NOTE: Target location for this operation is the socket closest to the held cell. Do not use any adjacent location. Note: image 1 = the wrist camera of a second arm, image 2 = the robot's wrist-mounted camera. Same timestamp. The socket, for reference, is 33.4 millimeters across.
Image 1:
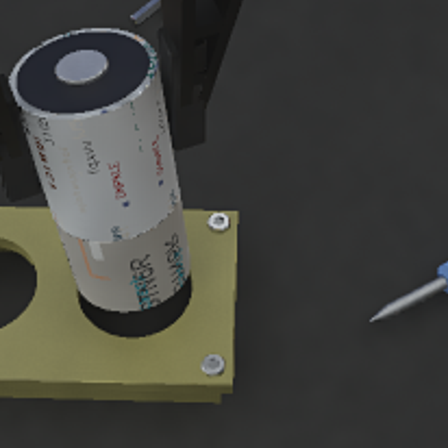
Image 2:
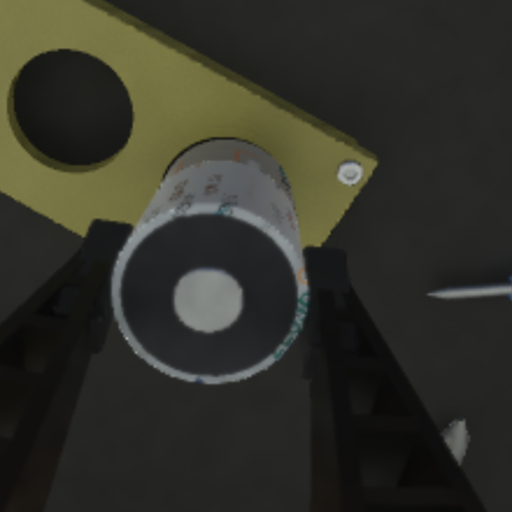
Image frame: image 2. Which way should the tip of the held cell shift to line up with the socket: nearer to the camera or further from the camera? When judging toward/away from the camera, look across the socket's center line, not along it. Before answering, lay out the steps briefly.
Image 2: tip at (226, 204), socket at (224, 197)
Image 1: tip at (132, 267), socket at (134, 287)
Let g be the gap along the axis, d the offset away from image 2's camera, and s the offset to the right in image 2
s ≈ 0.7 mm
In image 2 it looks 1.7 mm out along the axis: 0.44 g + 0.9 d = 1.7
In image 1 it looks 5.3 mm out along the axis: 0.55 g - 0.82 d + 0.14 s = 5.3
Solving: g = 7.1 mm, d = -1.6 mm
So: Further
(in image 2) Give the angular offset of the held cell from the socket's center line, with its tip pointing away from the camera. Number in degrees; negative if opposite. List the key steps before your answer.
Tip at (226, 204)
50 mm back along its center line: (212, 275)
If it were straight, that would be at (211, 322)
The difference has a component of 43.7 px nearer to the camera
At about 4.49 px/mm, that's 43.7 / 4.49 = 9.7 mm
Its back end leans asin(9.7 / 50) = 11° that way, so its tip points further from the camera
So: 11
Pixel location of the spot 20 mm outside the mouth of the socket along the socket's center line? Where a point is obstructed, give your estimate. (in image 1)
(127, 246)
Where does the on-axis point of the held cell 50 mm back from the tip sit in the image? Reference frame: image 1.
(93, 114)
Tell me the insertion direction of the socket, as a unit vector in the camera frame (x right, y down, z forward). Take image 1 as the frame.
[0.03, 0.39, 0.92]
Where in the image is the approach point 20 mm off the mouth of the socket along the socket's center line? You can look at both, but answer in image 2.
(219, 234)
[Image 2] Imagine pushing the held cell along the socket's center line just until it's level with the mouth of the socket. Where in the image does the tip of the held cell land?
(228, 192)
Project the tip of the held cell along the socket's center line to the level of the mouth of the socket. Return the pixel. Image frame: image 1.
(135, 282)
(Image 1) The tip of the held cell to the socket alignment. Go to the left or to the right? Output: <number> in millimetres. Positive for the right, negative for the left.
-0.5
